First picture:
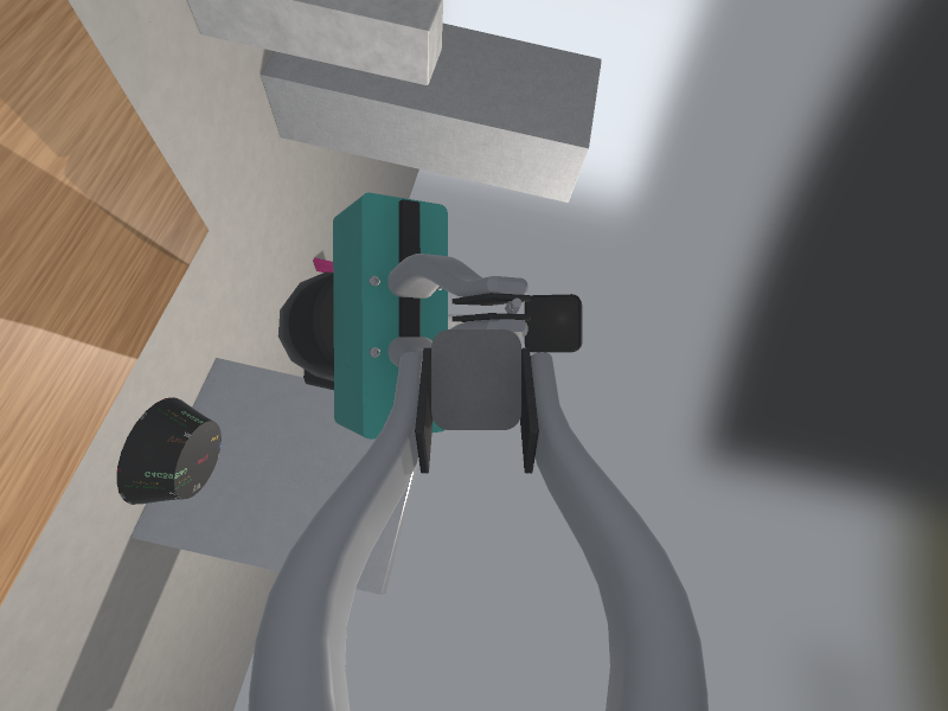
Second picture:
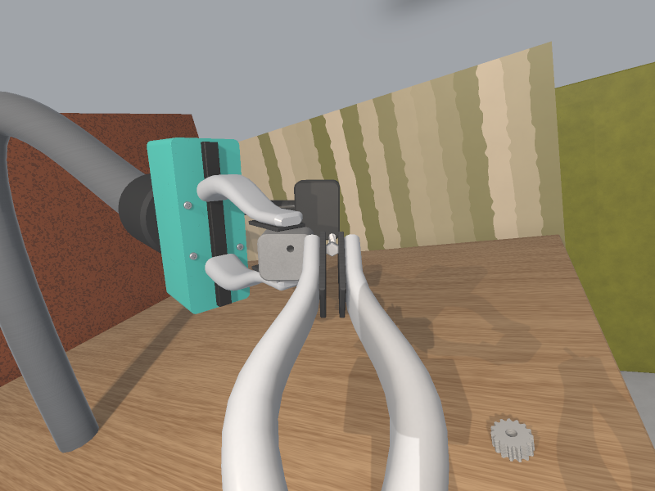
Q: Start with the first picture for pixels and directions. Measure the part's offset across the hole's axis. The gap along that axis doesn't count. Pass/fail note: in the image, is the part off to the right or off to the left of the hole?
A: Off to the right

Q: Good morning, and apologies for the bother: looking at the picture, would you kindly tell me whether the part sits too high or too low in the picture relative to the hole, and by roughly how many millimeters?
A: Too high, by 19.6 mm

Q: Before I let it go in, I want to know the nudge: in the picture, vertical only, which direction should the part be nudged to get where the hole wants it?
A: Down

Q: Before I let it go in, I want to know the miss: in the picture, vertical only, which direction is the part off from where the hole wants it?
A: Up
